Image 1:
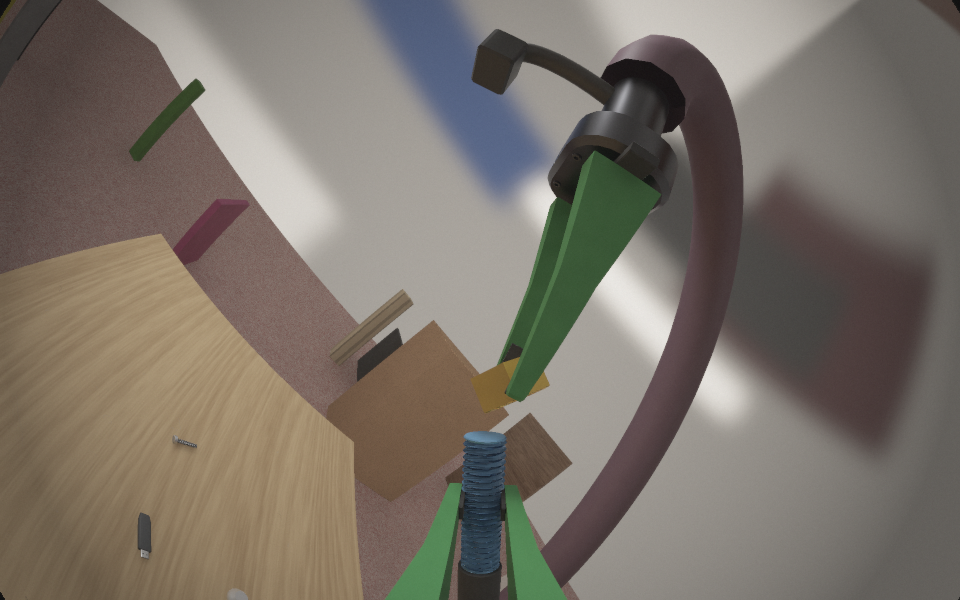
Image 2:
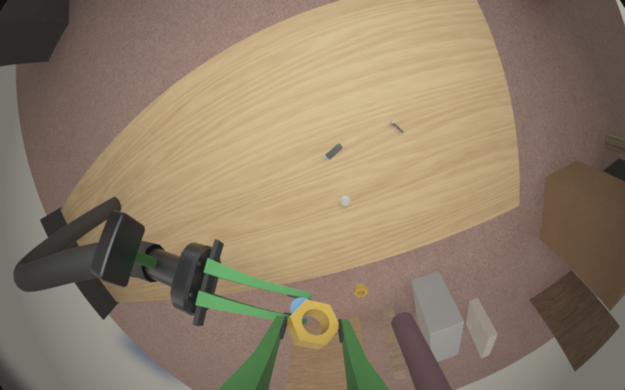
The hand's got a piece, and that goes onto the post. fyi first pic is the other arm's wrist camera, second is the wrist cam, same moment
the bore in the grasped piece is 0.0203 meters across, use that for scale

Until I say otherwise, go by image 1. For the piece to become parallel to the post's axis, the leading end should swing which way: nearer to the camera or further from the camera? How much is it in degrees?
10.4° further

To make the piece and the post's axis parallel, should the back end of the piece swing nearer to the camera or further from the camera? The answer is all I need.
nearer

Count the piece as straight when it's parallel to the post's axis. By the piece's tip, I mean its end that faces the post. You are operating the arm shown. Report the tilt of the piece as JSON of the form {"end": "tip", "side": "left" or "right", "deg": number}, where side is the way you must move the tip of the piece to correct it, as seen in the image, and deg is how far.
{"end": "tip", "side": "left", "deg": 24.7}

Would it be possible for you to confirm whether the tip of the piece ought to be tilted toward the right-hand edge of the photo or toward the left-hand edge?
It ought to be tilted toward the left-hand edge.

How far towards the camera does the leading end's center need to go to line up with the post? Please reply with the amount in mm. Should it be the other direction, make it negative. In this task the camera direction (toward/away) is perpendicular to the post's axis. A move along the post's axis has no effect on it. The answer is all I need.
+9.2

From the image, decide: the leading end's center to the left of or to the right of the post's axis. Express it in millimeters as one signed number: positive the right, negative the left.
+13.9

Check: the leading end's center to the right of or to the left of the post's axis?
right
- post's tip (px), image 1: (485, 435)
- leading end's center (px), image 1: (516, 400)
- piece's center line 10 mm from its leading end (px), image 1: (508, 381)
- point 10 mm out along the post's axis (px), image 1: (486, 414)
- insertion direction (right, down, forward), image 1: [-0.03, 0.99, -0.13]
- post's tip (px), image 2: (301, 308)
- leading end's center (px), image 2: (309, 328)
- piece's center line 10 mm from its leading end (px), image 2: (312, 324)
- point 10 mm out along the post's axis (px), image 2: (301, 308)
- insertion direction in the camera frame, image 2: [-0.04, 0.45, 0.89]
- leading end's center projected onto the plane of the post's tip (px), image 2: (308, 326)
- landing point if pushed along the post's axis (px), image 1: (515, 432)
